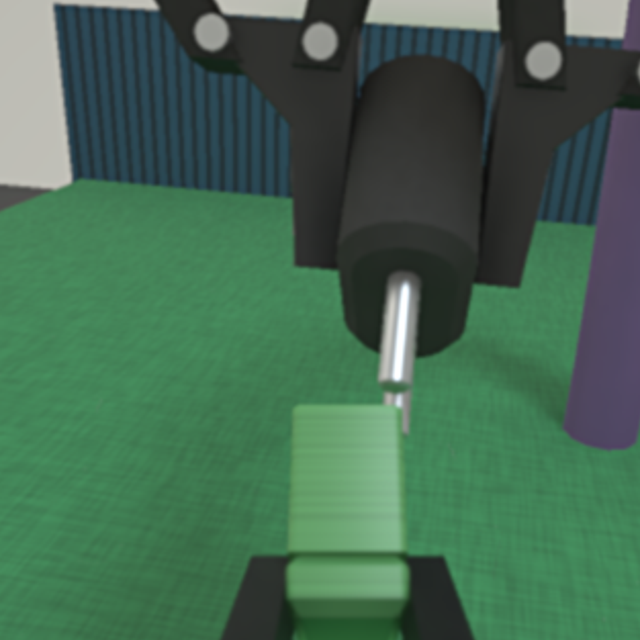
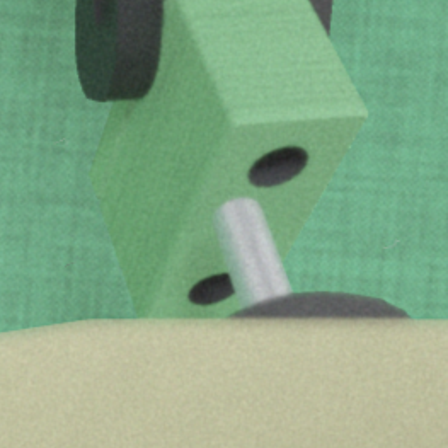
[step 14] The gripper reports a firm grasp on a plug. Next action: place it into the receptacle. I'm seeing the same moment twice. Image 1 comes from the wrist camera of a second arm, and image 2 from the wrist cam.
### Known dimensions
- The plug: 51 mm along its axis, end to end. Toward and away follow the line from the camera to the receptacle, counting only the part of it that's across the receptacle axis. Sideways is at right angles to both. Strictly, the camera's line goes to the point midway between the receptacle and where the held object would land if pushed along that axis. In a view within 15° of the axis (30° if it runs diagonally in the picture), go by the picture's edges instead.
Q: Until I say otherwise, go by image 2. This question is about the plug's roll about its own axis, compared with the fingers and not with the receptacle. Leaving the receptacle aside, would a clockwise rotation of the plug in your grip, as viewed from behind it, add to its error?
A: Yes

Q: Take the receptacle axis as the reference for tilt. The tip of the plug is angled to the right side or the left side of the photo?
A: It is angled to the right side.

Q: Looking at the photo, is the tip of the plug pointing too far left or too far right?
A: It's pointing too far right.

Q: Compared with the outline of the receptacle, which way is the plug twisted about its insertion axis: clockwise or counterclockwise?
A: It's twisted clockwise.

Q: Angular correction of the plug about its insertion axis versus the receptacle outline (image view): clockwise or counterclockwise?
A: counterclockwise

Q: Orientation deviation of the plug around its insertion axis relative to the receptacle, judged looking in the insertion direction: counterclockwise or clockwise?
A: clockwise

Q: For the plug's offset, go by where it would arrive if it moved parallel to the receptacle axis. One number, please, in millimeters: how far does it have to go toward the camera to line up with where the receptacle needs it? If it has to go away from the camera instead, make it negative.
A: -3.6 mm

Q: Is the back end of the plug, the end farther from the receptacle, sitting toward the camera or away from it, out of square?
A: Toward the camera

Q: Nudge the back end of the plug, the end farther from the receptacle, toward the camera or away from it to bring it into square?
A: Away from it

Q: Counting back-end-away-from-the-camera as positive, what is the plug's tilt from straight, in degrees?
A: -8.1 degrees

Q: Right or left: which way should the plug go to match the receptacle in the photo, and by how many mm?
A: Right, 5.5 mm

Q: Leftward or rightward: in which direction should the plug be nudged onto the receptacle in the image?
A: Rightward
